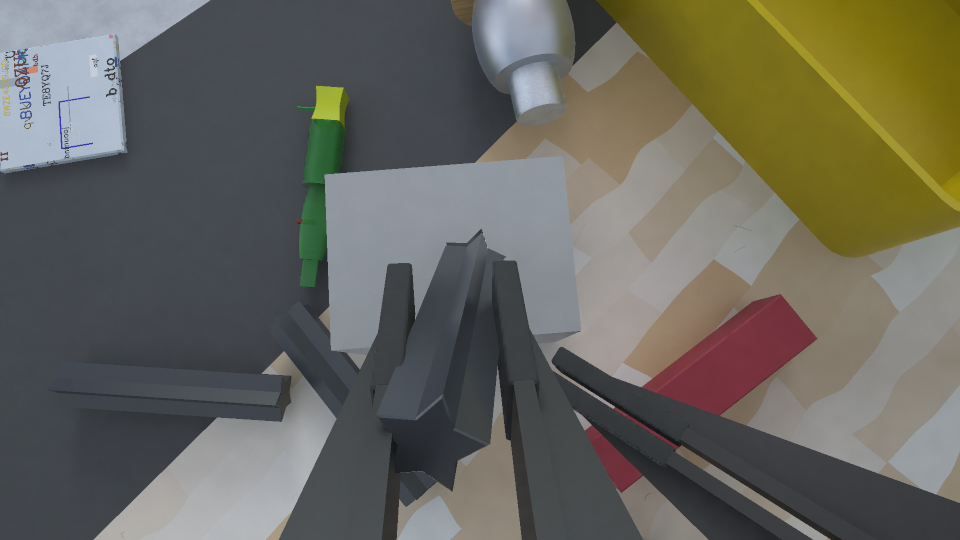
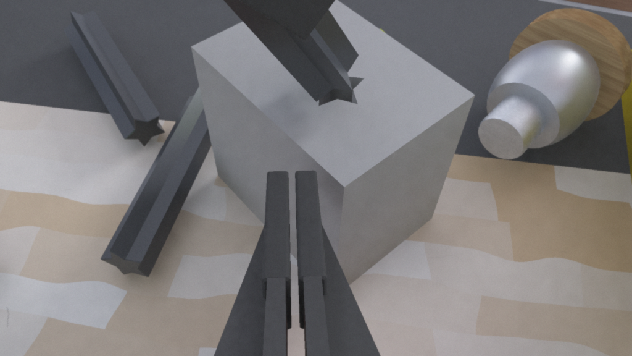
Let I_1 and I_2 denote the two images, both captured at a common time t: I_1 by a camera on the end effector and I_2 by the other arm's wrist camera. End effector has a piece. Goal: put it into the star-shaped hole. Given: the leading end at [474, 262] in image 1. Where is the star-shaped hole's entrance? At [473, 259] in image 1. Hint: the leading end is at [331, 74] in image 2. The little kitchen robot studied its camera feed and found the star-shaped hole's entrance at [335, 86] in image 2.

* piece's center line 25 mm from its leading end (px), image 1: [465, 298]
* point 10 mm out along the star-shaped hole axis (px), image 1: [472, 252]
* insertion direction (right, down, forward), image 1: [0.01, 0.16, 0.99]
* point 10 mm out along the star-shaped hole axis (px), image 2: [337, 58]
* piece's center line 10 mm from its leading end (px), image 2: [316, 54]
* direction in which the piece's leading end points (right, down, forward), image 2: [0.42, 0.34, 0.84]
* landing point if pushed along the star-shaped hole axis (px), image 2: [330, 89]
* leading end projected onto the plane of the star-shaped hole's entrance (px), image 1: [474, 266]

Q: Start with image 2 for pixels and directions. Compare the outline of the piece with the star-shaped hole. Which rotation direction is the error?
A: Clockwise

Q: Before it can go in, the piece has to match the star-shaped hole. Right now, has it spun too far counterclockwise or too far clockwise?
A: clockwise

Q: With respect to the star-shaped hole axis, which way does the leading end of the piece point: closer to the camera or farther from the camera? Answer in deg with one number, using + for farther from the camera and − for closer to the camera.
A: 17

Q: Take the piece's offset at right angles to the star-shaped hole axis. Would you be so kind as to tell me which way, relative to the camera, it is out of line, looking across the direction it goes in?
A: Toward the camera

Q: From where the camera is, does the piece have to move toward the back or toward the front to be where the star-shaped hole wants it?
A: back

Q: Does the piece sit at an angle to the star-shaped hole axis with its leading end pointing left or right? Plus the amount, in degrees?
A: 25° right

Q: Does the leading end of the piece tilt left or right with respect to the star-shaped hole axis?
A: right

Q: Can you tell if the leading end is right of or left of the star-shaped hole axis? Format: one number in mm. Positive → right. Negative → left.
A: -1.3

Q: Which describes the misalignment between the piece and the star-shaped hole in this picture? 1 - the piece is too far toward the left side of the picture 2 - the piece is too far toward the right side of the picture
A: 1
